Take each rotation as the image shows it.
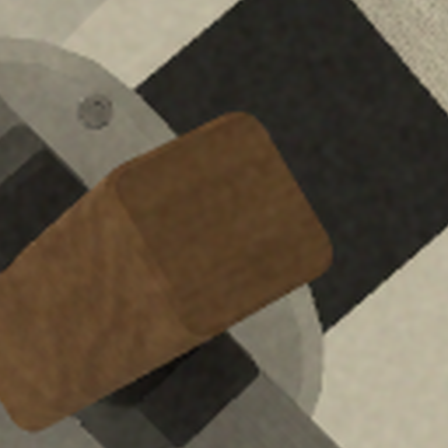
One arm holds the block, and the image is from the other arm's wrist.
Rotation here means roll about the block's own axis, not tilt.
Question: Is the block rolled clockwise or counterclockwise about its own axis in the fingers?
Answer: Clockwise
